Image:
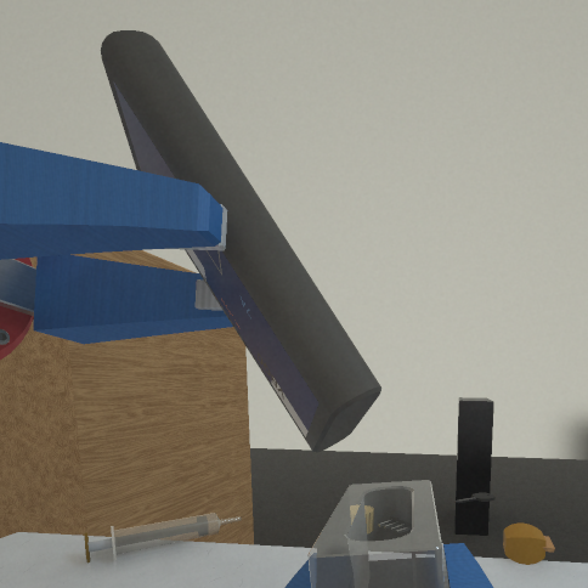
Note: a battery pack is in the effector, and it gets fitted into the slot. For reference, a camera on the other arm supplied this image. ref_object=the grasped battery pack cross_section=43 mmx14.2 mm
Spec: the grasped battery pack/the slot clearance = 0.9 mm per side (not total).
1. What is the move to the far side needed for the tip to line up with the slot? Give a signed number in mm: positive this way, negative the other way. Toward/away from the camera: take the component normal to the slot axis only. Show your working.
Tip at (345,426), slot at (384,508)
Gap along the axis ≈ 24.9 mm
Pushed straight in, it lands at (352,515)
Its miss has a component of 4.0 px to the near side
Scale that way ≈ 1.15 px/mm
Offset = 4.0 / 1.15 = 3.5 mm
Answer: 3.5
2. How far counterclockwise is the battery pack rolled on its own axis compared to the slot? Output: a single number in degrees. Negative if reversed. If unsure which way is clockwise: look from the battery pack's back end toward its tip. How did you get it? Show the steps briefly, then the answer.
Across its tip, its midline runs from (324,437) to (364,415)
Matched to the slot, that would run from (325,438) to (364,413)
So it's rolled about 28° counterclockwise
Answer: 28
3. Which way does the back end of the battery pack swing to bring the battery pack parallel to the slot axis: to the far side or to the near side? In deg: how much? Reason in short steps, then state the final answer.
If it were straight, the battery pack would be seen about 84° from end-on
It's seen about 99° from end-on
Its back end leans 99 - 84 = 15° to the far side, so its tip points to the near side
Answer: Near side, 15°
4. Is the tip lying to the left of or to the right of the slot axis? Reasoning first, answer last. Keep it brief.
Tip at (345,426), slot at (384,508)
Gap along the axis ≈ 24.9 mm
Pushed straight in, it lands at (352,515)
Its miss has a component of 32.0 px left
Scale that way ≈ 3.59 px/mm
Offset = 32.0 / 3.59 = 8.9 mm
Answer: Left
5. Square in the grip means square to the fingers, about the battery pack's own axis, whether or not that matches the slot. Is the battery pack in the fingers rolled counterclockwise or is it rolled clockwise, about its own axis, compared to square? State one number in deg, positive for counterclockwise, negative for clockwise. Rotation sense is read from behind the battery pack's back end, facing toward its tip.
29
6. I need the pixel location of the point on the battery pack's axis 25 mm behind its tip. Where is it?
(295,348)
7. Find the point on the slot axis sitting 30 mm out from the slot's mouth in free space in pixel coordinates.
(376,404)
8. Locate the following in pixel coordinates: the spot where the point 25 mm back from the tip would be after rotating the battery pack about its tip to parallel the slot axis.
(336,329)
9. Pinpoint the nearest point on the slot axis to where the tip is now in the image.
(377,422)
